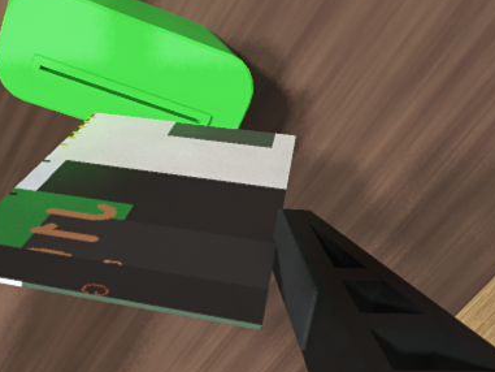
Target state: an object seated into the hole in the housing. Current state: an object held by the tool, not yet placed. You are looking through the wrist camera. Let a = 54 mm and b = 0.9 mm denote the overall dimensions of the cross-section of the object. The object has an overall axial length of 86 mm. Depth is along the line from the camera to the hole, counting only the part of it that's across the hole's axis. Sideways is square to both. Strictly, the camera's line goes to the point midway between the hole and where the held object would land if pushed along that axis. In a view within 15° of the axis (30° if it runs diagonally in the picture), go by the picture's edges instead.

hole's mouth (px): (123, 95)
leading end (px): (191, 125)
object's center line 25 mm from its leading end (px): (170, 158)
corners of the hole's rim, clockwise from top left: (43, 66), (199, 119), (197, 123), (41, 70)
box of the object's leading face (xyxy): [98, 112, 290, 138]
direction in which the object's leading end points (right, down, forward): [0.28, -0.52, 0.81]
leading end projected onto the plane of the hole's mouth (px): (167, 84)
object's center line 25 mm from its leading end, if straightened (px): (211, 160)
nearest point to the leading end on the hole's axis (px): (138, 138)
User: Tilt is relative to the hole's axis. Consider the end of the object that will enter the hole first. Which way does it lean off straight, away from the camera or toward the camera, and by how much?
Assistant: Away from the camera, 10°
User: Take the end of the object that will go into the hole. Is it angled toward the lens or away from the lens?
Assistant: Away from the lens
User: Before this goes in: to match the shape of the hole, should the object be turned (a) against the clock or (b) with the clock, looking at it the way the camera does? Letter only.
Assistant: b
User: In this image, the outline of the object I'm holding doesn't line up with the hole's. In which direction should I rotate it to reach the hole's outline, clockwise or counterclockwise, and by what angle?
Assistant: Clockwise, 19°.
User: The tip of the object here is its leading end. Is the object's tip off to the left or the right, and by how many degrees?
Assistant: The right, 19°
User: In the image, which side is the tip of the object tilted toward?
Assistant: Right
